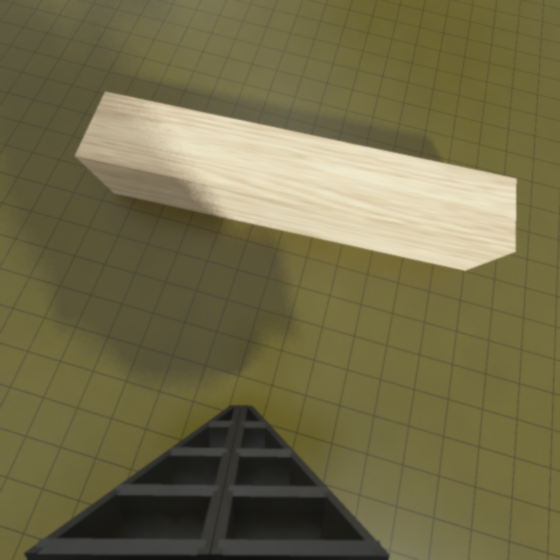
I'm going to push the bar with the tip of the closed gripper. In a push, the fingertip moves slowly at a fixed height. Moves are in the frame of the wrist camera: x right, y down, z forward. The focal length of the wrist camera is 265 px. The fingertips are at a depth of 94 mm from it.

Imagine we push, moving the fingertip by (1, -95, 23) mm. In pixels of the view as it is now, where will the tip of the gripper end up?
(250, 169)

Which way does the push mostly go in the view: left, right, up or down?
up

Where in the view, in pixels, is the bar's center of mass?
(296, 186)

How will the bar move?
It slides, and turns clockwise by about 15° (seen from above).

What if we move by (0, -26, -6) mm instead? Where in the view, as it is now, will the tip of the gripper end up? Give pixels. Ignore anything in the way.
(238, 343)

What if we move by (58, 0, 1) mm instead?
(403, 410)
